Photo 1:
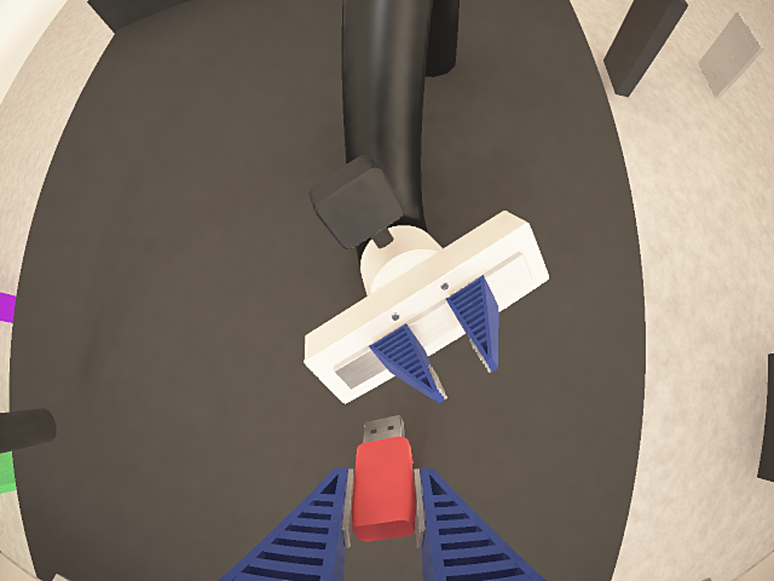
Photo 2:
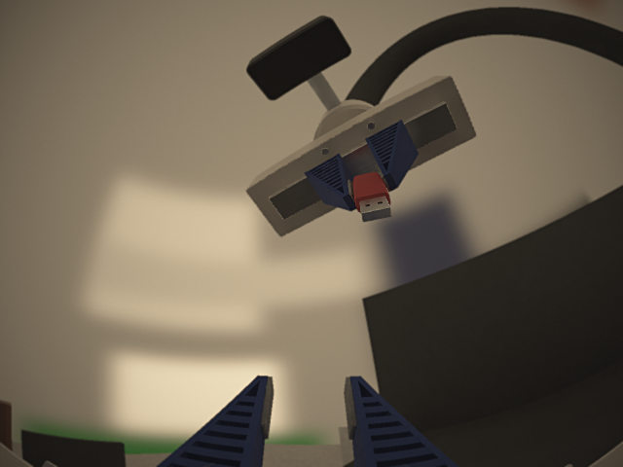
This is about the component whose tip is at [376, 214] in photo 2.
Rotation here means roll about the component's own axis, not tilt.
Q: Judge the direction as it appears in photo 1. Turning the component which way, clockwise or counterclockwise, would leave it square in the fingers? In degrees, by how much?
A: clockwise, 16°

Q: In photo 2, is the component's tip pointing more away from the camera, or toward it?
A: toward

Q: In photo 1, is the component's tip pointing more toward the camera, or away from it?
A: away

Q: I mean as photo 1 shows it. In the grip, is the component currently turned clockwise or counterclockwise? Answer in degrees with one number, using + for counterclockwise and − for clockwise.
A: 16
